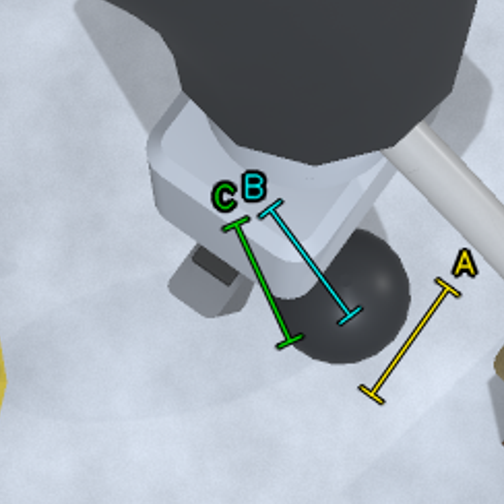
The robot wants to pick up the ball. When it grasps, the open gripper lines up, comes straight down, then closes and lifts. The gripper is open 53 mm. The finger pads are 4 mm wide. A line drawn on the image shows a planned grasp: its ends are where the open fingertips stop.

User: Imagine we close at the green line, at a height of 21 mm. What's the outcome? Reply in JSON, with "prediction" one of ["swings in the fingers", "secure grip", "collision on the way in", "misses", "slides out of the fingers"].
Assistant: {"prediction": "collision on the way in"}
